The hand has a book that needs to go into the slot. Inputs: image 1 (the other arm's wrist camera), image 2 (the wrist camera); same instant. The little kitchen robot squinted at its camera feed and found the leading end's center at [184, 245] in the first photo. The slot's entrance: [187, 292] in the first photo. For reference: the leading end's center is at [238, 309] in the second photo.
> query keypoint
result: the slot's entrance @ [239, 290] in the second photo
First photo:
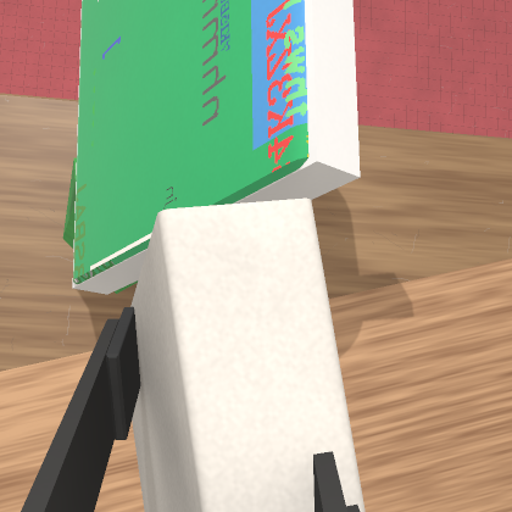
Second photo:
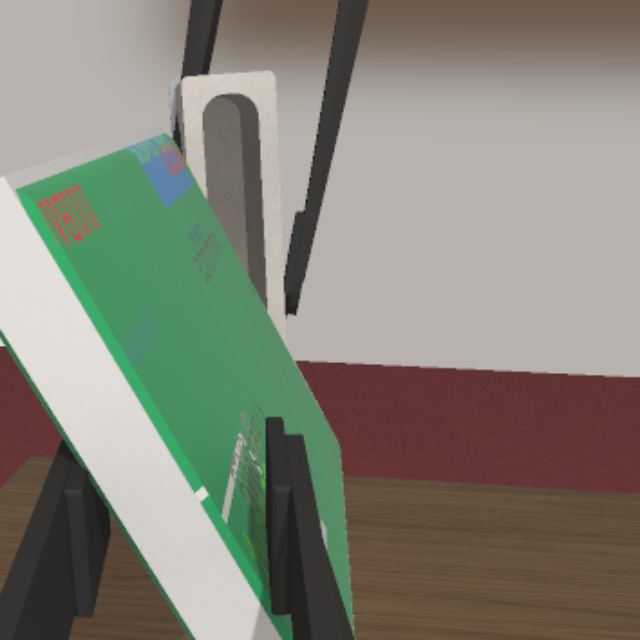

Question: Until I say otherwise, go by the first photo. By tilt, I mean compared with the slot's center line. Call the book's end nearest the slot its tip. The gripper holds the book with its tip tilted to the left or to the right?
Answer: The tip is tilted to the left.
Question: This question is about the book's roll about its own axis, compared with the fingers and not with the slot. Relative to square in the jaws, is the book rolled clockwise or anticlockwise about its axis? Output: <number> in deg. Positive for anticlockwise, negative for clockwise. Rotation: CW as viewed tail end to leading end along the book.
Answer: +28
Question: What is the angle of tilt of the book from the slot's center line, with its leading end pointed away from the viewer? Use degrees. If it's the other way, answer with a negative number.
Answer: -3
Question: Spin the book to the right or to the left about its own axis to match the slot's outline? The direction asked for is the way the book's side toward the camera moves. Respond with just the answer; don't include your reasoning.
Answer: left
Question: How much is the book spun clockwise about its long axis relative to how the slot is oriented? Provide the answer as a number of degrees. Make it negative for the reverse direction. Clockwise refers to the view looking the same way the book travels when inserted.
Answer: -26
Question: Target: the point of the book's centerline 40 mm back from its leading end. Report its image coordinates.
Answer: [185, 48]
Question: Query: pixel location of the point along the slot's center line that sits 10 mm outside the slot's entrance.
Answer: [179, 238]
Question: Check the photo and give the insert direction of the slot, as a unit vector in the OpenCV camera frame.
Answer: [0.15, 0.98, -0.11]
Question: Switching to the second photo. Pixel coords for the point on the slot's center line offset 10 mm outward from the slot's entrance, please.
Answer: [244, 297]
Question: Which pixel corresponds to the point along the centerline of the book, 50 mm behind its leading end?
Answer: [219, 370]
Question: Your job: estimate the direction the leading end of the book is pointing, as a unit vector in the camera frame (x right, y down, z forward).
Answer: [0.09, -0.37, 0.92]
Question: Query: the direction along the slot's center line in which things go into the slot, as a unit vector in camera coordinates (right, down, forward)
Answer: [-0.06, -0.34, 0.94]
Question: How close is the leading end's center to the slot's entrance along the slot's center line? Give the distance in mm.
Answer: 9.5 mm
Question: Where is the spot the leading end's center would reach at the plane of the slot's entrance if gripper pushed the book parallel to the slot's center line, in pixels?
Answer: [234, 302]
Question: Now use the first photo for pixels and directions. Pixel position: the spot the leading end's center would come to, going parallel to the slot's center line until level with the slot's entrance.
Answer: [191, 295]
